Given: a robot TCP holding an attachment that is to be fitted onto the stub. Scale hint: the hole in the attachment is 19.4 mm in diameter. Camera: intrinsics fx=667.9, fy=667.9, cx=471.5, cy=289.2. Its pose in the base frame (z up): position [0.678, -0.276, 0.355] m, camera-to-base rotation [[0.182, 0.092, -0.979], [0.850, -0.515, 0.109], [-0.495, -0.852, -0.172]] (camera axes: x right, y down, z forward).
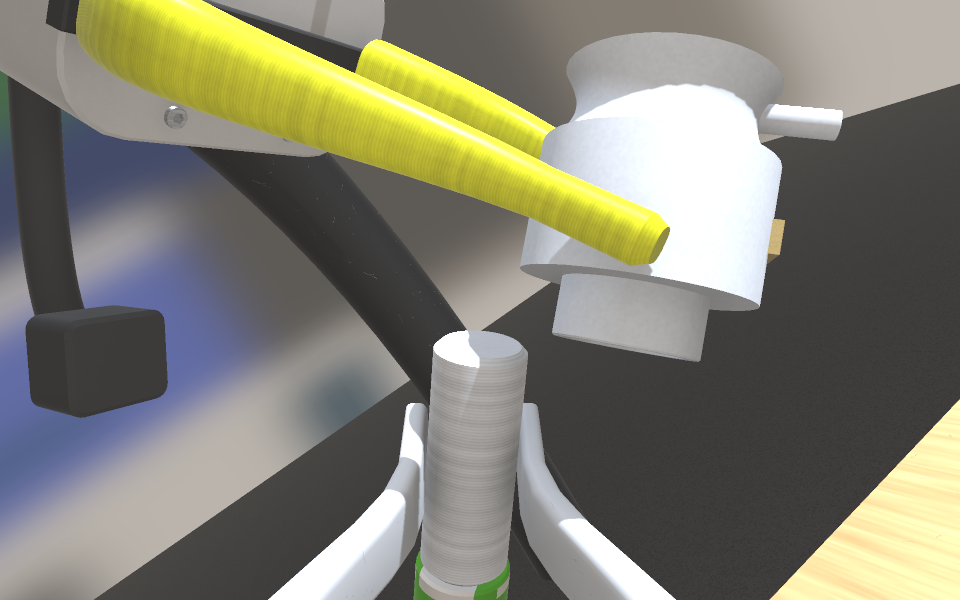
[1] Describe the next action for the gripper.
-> Tilt the attachment's rear end 4° left and 19° to the near side, pivoting on its leading end. Move the attachment 25.1 mm left and 9.7 mm to the far side. Then push it straight on.
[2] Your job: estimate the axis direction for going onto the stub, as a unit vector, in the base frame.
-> [-0.18, -0.53, -0.83]
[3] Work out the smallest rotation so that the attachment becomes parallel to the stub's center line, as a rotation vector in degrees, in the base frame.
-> [10, 13, -11]
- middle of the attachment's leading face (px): [624, 348]
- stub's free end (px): [481, 343]
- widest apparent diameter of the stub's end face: 81 px
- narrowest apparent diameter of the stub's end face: 27 px
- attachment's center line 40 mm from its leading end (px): [663, 119]
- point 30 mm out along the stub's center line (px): [494, 184]
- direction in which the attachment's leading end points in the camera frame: [-0.19, 0.98, -0.07]
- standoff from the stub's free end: 5.7 mm
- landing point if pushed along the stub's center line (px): [619, 379]
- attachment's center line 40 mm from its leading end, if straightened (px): [658, 101]
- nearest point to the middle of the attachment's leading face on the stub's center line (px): [483, 314]
